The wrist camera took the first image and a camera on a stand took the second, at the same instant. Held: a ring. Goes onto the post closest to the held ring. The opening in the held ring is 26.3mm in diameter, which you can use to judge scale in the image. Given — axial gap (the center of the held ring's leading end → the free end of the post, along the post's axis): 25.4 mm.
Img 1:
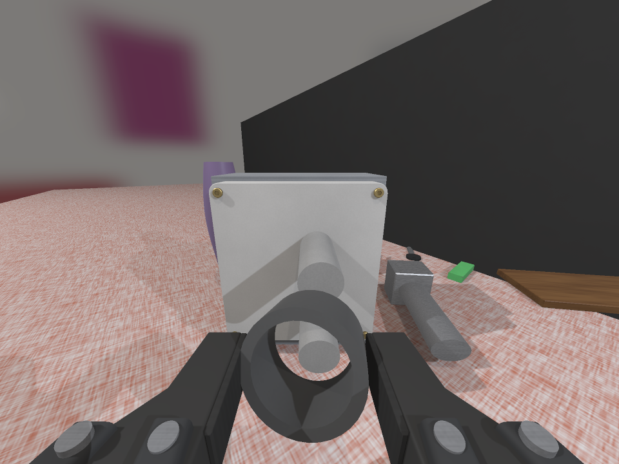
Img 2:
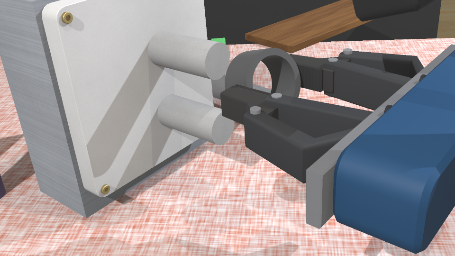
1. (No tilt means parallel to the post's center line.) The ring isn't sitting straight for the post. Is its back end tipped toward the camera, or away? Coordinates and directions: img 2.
Toward

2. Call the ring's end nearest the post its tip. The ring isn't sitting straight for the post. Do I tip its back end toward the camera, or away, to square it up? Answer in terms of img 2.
Away

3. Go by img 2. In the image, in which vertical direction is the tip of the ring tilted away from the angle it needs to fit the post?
Down

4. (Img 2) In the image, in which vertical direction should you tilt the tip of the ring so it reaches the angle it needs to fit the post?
Up

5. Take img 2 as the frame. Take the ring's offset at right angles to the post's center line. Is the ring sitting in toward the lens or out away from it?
in
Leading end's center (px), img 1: (312, 340)
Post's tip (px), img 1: (320, 283)
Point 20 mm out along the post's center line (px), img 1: (324, 314)
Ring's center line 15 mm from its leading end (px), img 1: (302, 366)
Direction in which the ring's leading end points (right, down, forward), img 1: [0.21, 0.01, 0.98]
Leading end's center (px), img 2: (251, 83)
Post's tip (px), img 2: (217, 61)
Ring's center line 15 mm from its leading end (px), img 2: (270, 83)
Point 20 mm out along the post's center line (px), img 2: (247, 68)
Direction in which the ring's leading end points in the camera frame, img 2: [-0.56, -0.05, 0.83]
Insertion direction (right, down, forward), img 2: [-0.77, -0.25, 0.59]
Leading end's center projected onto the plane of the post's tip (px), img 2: (213, 74)
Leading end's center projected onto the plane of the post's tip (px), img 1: (311, 295)

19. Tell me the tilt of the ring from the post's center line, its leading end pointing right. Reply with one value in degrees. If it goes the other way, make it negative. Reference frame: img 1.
11
